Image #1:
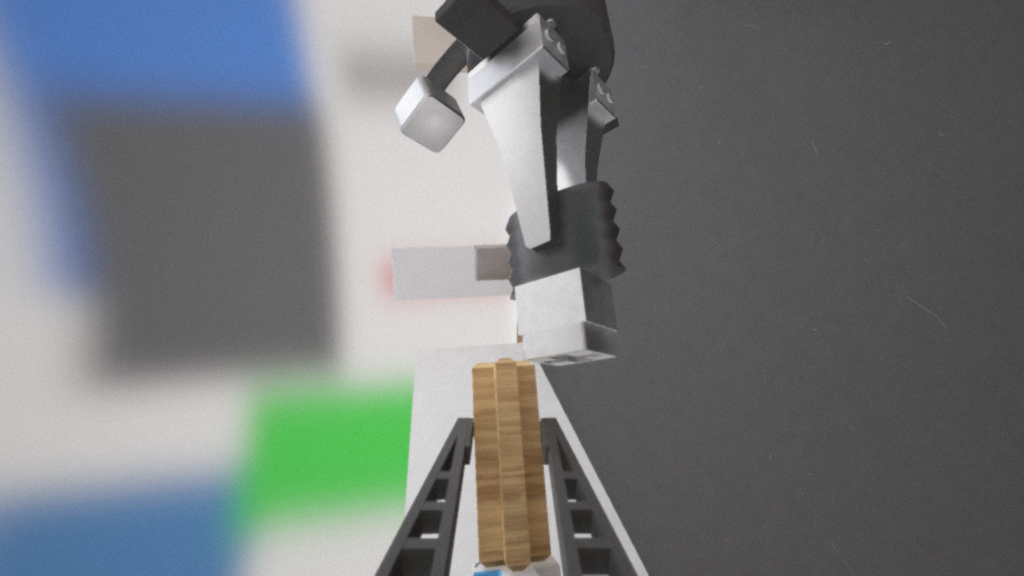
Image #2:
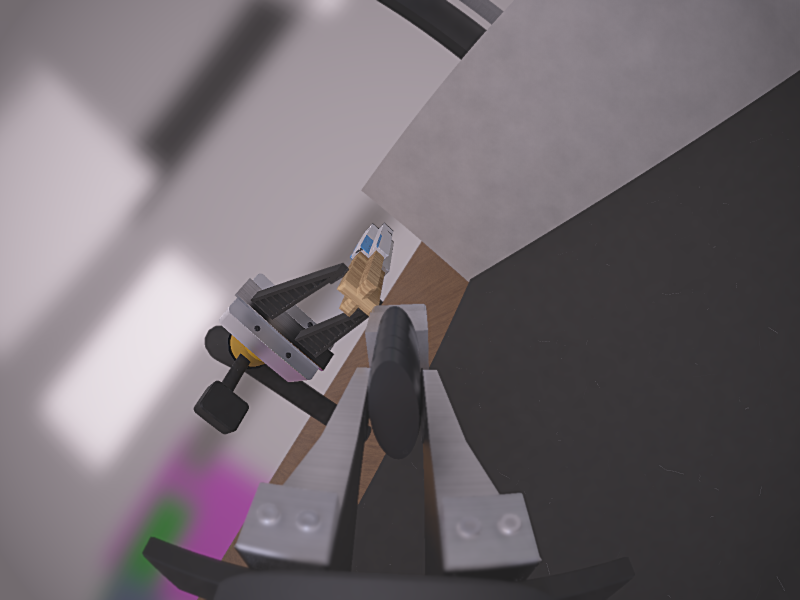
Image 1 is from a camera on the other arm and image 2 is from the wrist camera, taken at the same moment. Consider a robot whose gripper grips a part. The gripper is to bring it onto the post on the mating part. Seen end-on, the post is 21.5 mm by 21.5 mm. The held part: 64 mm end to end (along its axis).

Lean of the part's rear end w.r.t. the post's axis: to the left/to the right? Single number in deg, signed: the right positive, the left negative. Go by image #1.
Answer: 0
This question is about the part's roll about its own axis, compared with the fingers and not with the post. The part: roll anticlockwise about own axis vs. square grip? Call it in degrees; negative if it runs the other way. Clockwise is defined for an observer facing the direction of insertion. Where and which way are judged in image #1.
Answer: 5
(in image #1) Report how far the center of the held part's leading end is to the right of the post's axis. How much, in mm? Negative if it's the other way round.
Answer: 25
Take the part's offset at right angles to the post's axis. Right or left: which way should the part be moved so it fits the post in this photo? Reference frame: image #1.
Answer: left
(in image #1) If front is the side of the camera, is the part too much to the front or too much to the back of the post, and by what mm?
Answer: Too much to the back, 8 mm.
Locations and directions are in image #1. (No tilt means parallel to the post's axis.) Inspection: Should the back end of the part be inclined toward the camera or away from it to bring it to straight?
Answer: The back end should be inclined 2° away from the camera.
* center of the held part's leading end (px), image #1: [571, 358]
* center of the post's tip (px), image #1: [502, 362]
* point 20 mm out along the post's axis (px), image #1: [499, 307]
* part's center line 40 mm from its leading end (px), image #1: [560, 257]
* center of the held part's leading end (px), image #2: [400, 328]
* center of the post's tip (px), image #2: [357, 299]
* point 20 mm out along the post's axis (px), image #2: [351, 317]
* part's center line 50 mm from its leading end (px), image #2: [396, 391]
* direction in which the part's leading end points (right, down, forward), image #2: [0.05, -0.39, 0.92]
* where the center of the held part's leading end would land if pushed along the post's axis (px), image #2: [400, 327]
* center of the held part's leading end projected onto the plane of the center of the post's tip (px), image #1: [571, 360]
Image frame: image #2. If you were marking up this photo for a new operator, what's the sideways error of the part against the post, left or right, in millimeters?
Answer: Right, 24 mm
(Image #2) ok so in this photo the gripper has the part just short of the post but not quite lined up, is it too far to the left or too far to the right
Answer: too far to the right
